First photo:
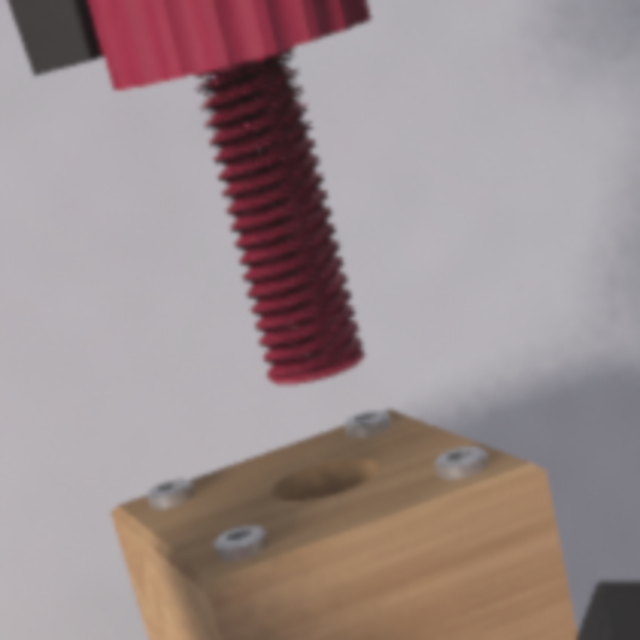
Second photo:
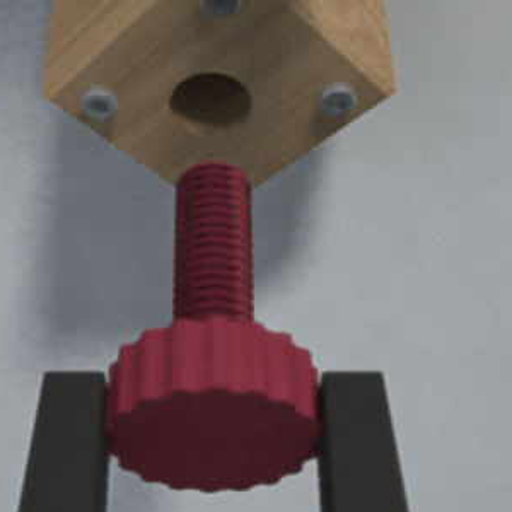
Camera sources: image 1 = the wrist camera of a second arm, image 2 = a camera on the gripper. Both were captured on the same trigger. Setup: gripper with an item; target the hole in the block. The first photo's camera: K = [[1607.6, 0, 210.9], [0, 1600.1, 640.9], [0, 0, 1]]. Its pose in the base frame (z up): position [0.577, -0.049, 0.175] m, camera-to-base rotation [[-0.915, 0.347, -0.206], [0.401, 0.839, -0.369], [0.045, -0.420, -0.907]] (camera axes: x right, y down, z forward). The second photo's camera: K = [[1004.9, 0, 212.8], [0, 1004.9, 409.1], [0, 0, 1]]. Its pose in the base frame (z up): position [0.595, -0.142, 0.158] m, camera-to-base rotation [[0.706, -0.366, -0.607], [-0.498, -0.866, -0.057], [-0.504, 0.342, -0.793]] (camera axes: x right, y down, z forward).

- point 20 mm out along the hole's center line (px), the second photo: [210, 221]
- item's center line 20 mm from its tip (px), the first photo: [267, 163]
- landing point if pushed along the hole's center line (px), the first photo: [339, 462]
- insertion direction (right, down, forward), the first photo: [0.25, 0.89, 0.37]
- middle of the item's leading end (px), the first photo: [317, 369]
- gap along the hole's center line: 9.7 mm
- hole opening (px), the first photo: [325, 479]
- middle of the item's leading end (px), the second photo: [213, 186]
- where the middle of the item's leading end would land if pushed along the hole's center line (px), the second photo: [213, 133]
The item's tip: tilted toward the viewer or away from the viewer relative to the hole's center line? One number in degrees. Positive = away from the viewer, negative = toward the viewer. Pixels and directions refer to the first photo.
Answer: 0
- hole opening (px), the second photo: [210, 105]
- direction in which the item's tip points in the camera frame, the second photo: [0.00, -0.86, 0.52]
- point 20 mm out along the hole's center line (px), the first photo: [275, 278]
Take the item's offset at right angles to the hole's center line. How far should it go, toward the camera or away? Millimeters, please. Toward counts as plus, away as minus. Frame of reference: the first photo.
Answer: +4.4 mm
